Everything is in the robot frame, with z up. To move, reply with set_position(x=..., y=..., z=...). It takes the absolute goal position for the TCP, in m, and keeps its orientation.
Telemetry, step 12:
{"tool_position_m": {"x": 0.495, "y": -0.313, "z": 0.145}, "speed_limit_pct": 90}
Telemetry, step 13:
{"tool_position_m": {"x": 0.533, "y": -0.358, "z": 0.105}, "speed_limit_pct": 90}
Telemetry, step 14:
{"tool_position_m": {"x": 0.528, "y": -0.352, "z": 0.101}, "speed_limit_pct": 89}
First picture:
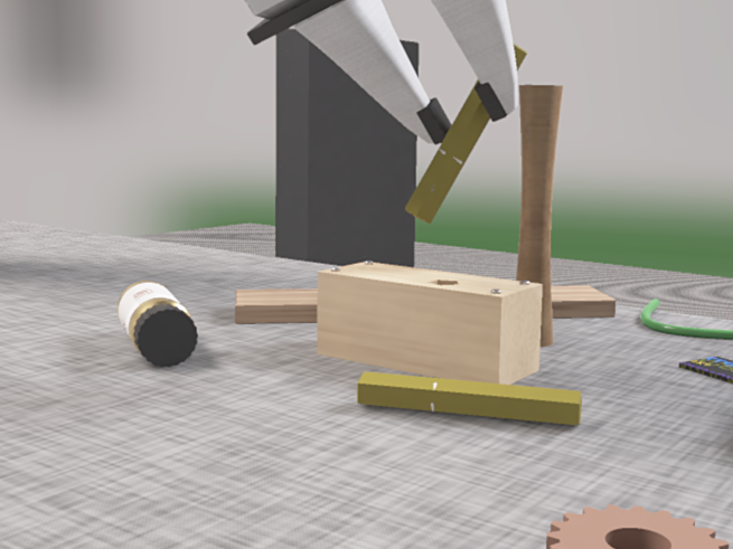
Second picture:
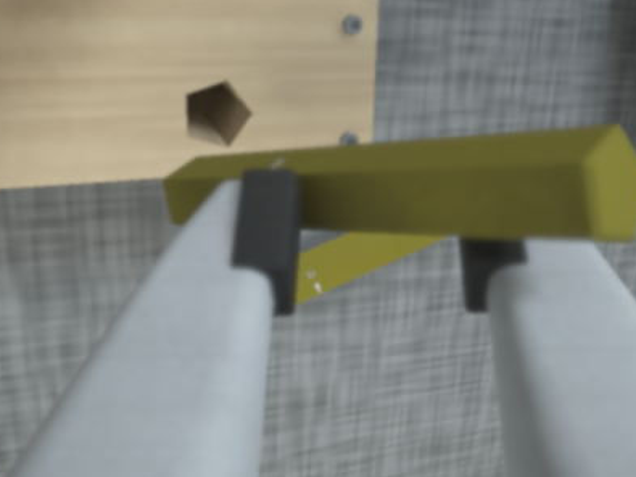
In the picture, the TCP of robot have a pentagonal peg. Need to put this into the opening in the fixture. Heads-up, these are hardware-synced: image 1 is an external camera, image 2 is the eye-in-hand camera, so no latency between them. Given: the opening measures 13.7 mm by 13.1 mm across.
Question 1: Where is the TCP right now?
{"x": 0.528, "y": -0.352, "z": 0.101}
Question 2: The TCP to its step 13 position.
set_position(x=0.533, y=-0.358, z=0.105)
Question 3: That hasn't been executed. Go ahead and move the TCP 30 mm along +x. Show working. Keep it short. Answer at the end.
Now at {"x": 0.528, "y": -0.352, "z": 0.101}
Move by {"x": 0.030, "y": 0.000, "z": 0.000}
x: 0.528 + 0.030 = 0.558
y: -0.352 + 0.000 = -0.352
z: 0.101 + 0.000 = 0.101
So: set_position(x=0.558, y=-0.352, z=0.101)
